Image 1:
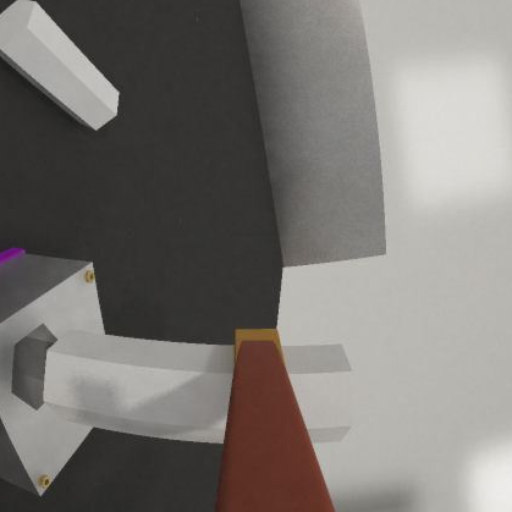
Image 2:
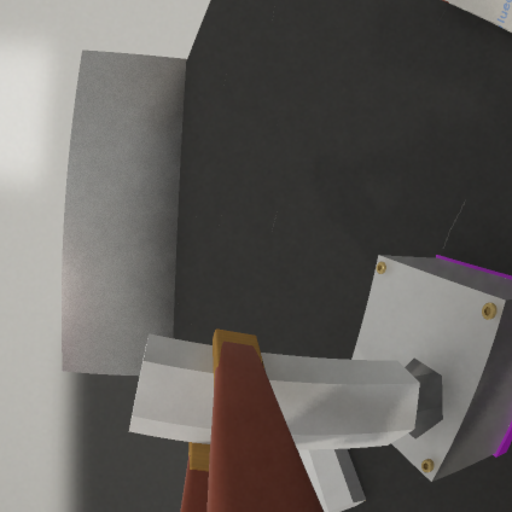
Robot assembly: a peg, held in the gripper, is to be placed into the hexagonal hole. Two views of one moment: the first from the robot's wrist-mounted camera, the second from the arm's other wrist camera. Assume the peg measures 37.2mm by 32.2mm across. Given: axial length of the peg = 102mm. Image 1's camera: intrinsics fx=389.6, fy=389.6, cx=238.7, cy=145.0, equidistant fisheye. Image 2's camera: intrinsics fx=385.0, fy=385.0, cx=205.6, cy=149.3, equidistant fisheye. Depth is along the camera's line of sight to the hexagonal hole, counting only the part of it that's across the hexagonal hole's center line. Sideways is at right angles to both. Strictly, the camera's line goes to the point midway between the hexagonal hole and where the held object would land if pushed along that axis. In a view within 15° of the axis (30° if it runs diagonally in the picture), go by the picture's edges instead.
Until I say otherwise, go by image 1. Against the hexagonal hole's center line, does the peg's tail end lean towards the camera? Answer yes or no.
No
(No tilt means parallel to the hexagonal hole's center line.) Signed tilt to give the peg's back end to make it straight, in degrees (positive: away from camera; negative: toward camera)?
-7°
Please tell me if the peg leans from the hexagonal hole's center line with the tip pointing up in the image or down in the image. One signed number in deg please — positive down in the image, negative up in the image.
+3
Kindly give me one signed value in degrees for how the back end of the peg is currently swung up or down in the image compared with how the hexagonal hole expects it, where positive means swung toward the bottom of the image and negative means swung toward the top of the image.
-3°
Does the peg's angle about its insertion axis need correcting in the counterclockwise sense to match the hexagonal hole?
Yes.
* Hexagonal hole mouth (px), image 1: (39, 367)
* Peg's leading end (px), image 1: (65, 374)
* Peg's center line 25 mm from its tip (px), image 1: (126, 385)
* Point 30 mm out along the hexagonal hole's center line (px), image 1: (103, 384)
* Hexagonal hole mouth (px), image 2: (415, 398)
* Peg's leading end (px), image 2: (393, 403)
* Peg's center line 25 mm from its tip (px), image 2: (341, 404)
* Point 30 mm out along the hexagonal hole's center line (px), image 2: (360, 409)
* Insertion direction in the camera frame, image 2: [0.97, 0.18, 0.18]
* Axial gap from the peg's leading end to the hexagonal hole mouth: 12.8 mm
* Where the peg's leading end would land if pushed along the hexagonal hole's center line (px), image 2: (415, 398)
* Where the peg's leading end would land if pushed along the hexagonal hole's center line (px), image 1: (39, 367)
